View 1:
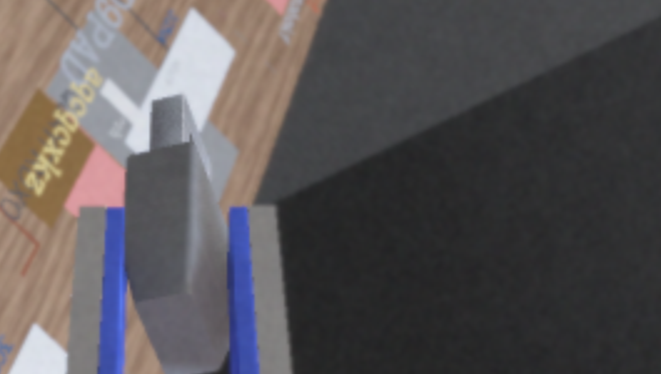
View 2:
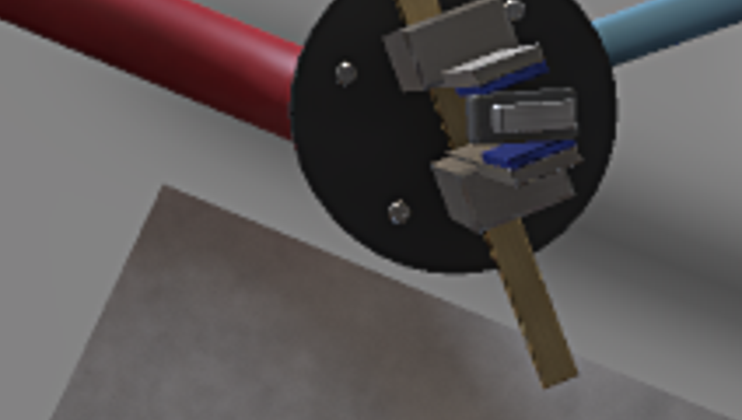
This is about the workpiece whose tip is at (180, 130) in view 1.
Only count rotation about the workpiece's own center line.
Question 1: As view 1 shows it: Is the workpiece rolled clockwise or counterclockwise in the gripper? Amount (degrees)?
Counterclockwise, 16.7°
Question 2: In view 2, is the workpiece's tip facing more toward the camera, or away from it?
Toward
